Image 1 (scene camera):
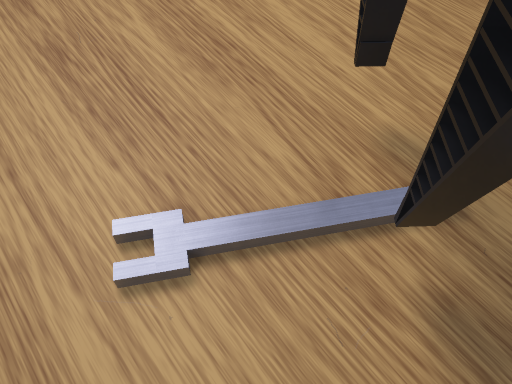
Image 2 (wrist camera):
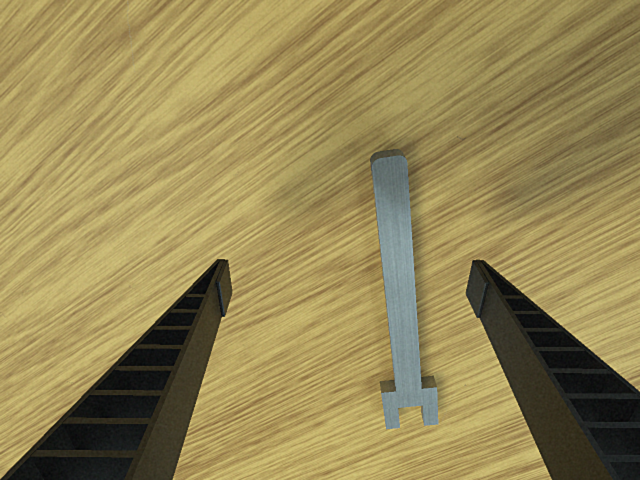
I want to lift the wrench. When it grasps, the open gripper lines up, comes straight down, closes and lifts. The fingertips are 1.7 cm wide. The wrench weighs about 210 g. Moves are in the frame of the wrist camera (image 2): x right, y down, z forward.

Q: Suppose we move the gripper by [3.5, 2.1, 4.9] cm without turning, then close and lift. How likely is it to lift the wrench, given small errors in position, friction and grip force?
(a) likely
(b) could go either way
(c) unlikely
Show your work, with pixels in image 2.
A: Open fingertips: [315, 308] and [501, 309]
Their height above the table: 0.5 cm
Way in: clear.
The fingers overlap it by 0.4 cm from their tips.
Width at the pads: 1.6 cm
Once gripped, the pads press on it head-on.
Weight: about 210 g
Center of mass: [402, 325], 1.2 cm horizontally from the middle of where it's gripped
The pads can hold that.
Answer: a
